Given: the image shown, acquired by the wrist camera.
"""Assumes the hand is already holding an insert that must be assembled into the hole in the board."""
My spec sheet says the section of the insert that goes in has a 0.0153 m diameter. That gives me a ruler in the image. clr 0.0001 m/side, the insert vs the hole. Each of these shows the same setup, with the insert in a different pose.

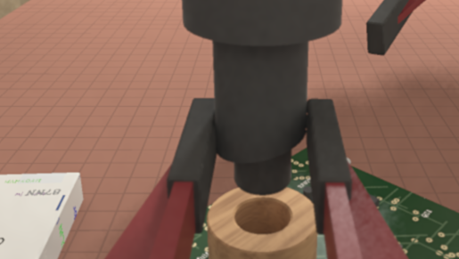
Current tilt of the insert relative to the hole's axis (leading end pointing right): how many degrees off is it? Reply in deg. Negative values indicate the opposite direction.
0

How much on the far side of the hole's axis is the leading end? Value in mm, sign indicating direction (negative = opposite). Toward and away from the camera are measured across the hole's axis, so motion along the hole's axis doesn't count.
0.0

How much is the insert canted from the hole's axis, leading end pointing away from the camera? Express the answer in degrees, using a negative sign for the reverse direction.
0
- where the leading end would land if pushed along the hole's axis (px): (262, 214)

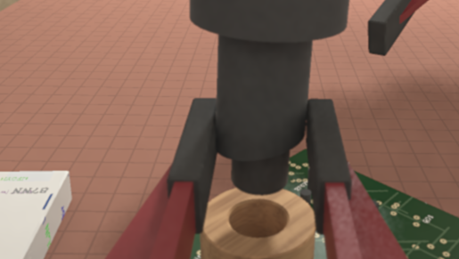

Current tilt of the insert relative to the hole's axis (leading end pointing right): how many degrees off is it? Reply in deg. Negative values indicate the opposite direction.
-2

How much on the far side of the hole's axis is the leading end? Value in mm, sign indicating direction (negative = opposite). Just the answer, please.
5.0

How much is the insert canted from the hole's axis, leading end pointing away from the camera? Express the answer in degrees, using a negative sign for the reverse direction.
-1
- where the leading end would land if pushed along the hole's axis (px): (258, 205)
